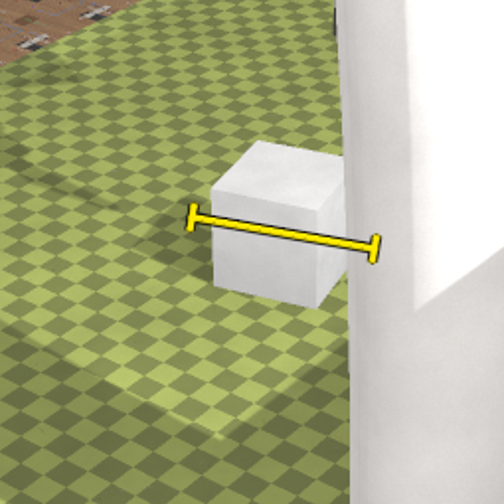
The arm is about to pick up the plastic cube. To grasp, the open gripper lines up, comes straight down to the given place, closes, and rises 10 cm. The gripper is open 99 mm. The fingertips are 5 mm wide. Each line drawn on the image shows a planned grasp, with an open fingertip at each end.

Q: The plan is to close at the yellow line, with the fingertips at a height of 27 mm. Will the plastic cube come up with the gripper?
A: Yes.
